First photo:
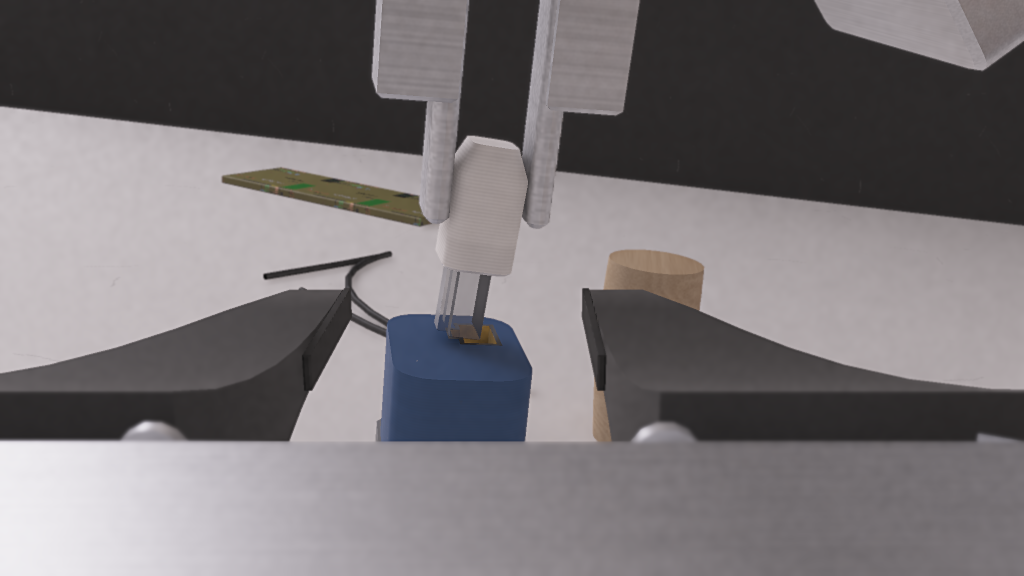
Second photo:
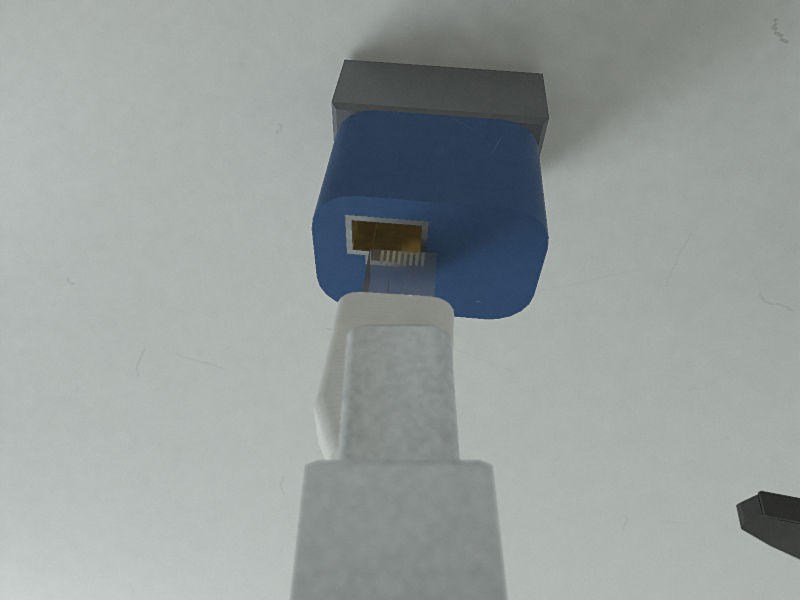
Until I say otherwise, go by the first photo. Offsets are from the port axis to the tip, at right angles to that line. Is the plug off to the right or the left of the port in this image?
The left
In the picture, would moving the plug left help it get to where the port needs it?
No
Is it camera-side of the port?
Yes.
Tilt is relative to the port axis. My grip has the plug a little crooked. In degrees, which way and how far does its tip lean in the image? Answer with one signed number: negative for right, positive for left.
4.9°
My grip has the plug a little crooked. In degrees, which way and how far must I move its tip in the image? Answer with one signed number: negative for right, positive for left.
-4.9°
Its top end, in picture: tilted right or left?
right
